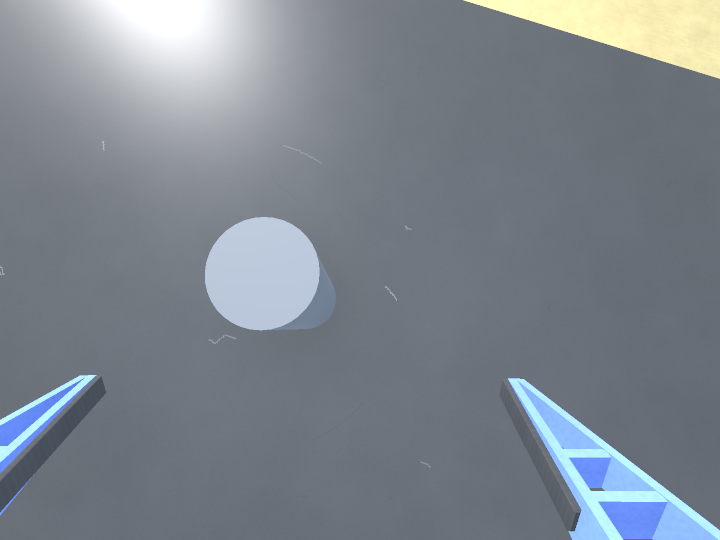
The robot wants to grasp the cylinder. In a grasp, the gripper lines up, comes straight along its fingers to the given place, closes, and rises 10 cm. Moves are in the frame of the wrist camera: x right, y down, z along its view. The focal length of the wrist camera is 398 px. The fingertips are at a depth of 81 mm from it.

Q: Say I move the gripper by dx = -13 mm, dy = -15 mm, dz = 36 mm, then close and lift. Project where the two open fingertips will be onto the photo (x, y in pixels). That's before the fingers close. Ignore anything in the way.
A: (139, 295) and (413, 298)

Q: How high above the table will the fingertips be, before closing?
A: 47 mm

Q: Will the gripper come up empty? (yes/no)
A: no

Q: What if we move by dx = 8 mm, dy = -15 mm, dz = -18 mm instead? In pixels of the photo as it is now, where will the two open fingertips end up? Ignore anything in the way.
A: (85, 322) and (591, 327)

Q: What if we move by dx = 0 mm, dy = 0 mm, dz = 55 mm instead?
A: (208, 337) and (443, 339)
